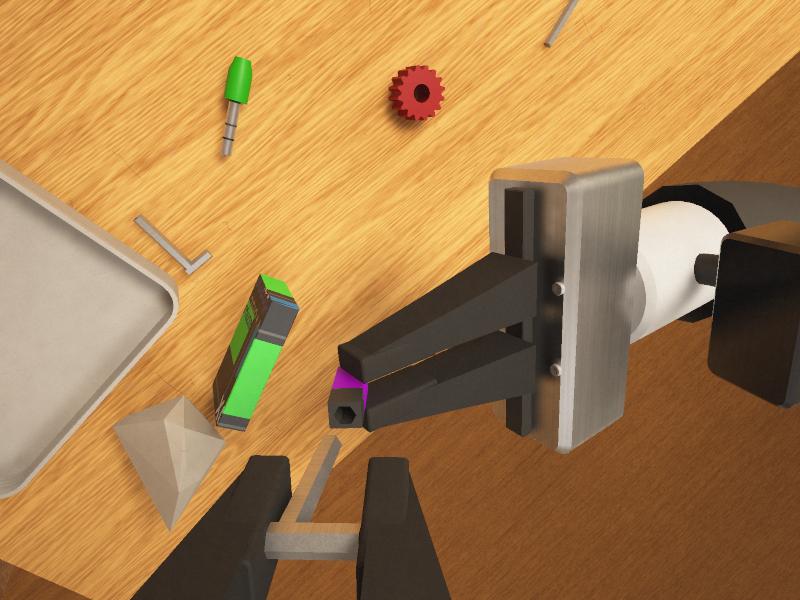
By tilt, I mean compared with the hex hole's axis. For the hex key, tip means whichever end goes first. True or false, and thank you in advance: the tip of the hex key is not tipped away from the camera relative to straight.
False
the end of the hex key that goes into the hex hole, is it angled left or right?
right
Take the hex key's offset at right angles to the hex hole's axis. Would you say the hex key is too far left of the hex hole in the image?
Yes
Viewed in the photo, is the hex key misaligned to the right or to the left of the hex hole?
Left
